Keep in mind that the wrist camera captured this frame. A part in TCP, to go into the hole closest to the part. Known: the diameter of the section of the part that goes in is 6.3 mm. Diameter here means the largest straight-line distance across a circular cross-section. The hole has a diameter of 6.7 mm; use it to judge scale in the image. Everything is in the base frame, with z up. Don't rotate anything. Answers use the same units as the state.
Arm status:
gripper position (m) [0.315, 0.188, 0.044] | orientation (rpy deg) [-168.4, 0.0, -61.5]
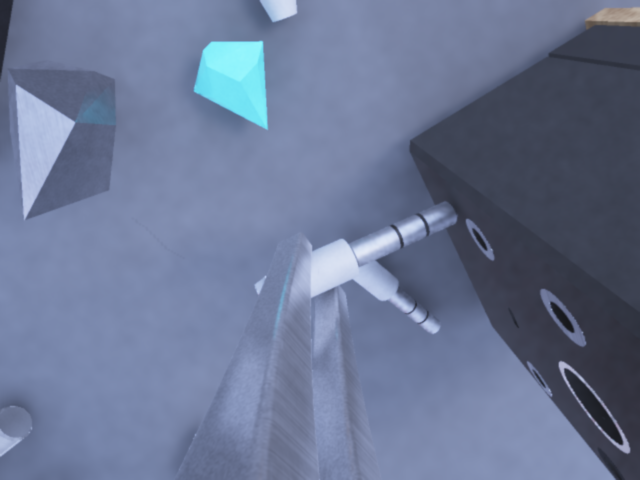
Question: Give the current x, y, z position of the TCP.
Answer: [0.315, 0.188, 0.044]
